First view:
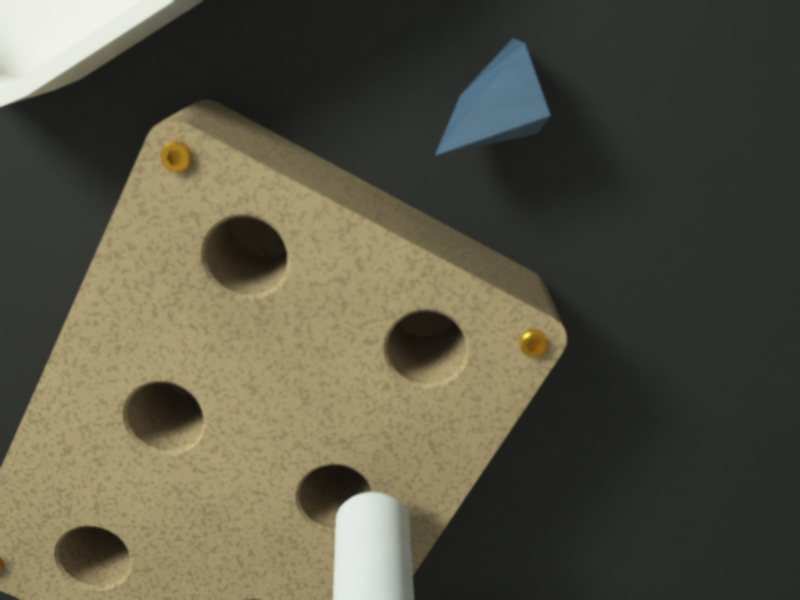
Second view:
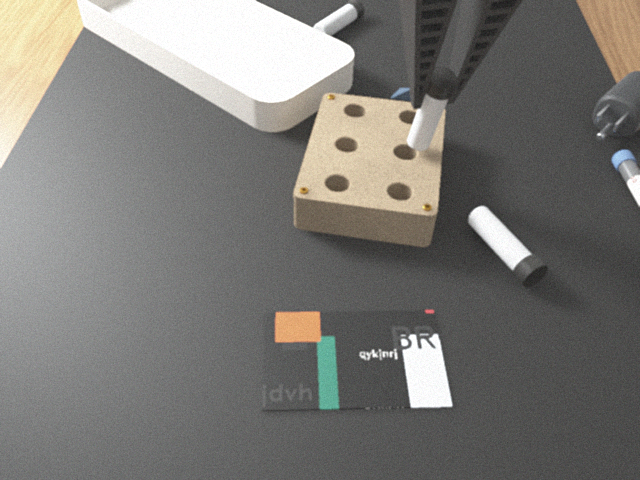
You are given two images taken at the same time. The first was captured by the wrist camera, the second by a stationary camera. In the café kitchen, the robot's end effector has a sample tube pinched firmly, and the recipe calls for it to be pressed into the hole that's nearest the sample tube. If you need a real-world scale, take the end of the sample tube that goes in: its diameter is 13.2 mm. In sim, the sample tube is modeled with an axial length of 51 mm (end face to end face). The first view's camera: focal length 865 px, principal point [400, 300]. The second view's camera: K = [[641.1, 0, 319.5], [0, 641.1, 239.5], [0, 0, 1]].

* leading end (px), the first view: [372, 516]
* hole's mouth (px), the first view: [335, 498]
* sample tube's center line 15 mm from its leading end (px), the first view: [373, 581]
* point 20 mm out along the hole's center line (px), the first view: [325, 567]
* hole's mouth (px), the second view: [405, 151]
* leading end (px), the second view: [418, 143]
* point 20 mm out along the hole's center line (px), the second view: [409, 124]
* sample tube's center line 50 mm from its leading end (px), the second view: [442, 78]
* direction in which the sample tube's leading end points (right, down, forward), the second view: [-0.13, 0.55, 0.83]
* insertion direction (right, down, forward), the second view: [-0.02, 0.68, 0.73]
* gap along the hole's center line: 0.0049 m
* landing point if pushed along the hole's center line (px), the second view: [417, 149]
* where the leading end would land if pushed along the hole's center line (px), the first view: [373, 500]

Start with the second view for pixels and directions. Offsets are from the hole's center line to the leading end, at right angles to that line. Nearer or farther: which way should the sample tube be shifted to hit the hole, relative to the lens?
Nearer

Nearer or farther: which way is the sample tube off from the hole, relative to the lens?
Farther

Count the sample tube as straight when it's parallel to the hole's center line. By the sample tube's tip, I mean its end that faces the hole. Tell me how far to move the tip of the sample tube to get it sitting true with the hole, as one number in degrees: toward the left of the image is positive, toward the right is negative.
-8°

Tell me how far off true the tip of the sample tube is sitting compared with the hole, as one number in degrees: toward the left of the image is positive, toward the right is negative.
8°

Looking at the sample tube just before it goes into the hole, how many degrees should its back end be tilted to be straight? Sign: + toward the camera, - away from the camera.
-8°

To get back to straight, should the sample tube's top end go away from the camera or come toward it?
Away
